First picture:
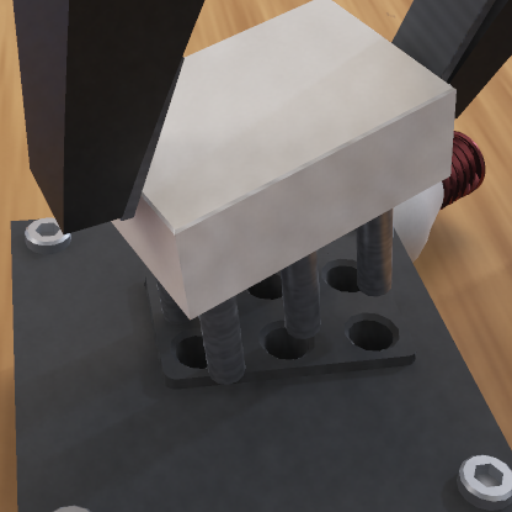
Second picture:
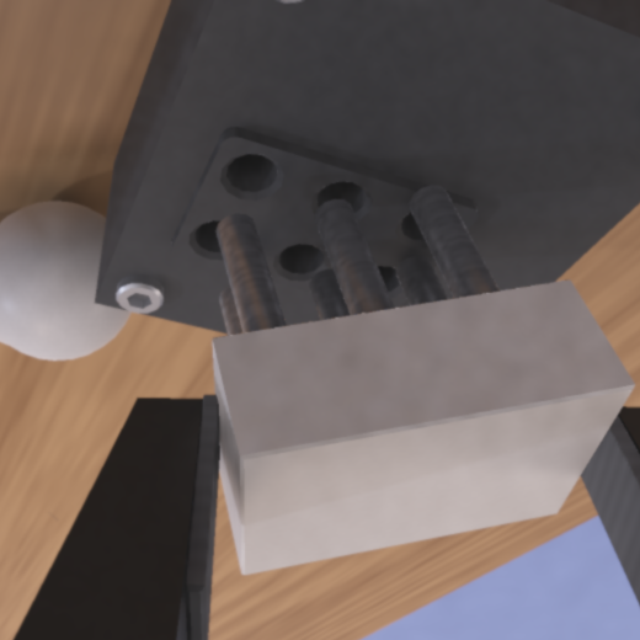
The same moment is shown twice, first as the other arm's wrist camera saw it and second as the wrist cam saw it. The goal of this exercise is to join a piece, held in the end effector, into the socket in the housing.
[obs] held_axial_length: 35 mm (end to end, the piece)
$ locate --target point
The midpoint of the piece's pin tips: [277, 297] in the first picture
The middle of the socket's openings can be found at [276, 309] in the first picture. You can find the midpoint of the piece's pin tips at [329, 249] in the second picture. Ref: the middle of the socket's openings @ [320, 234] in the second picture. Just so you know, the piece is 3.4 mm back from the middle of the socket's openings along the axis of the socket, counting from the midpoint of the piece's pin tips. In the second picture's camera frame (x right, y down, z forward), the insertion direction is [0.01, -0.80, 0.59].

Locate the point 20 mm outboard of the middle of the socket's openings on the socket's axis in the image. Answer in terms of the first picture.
[289, 192]

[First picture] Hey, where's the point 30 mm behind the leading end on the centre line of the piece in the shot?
[262, 129]

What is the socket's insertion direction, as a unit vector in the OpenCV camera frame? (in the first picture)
[-0.07, 0.84, 0.54]

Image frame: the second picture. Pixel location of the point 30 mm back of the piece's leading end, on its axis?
[406, 449]

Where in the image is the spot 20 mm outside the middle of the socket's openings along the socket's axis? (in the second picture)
[329, 361]

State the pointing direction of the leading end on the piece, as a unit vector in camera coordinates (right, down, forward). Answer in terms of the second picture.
[-0.20, -0.76, 0.62]

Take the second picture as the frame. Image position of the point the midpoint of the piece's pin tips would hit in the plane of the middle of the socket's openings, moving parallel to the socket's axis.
[327, 229]

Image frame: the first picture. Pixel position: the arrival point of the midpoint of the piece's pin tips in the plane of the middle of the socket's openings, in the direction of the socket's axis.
[275, 315]

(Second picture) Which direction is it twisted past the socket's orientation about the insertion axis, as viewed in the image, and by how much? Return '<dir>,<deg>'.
counterclockwise,21.3

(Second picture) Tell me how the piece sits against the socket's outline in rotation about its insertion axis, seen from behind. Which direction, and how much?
Counterclockwise, 21.3 degrees

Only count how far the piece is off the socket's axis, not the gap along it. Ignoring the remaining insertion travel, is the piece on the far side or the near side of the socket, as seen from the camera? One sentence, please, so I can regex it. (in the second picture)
It is on the near side.

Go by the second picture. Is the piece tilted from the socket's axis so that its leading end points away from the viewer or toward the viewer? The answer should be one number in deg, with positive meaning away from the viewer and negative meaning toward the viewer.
1.3

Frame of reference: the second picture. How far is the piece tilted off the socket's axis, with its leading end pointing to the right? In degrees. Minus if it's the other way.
-12.2

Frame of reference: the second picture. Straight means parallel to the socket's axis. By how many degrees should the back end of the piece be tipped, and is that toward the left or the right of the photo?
12.2°, toward the left.
